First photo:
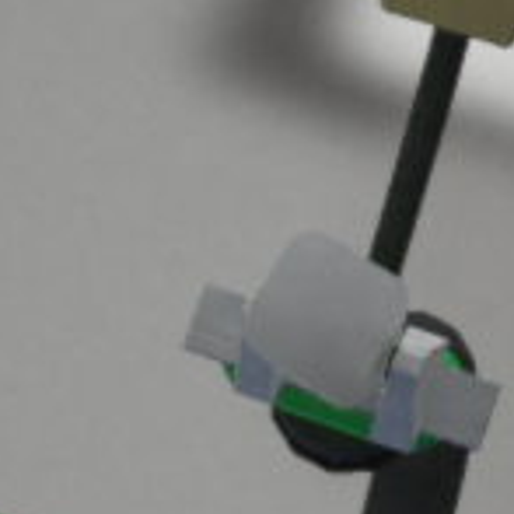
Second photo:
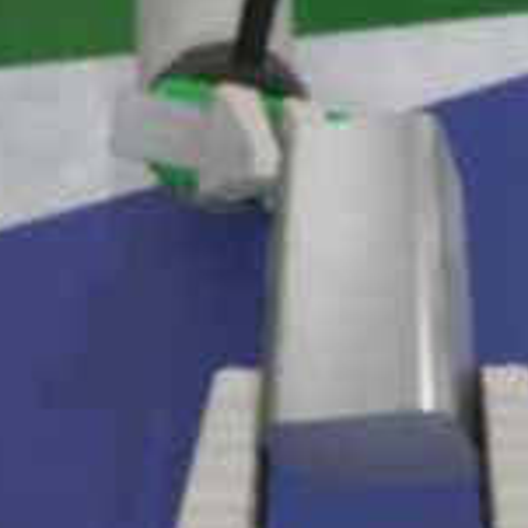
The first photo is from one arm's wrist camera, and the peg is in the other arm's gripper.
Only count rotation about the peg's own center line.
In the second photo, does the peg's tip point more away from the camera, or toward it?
Away
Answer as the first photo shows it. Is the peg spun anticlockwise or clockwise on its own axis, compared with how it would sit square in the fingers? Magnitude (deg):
Clockwise, 12.2°
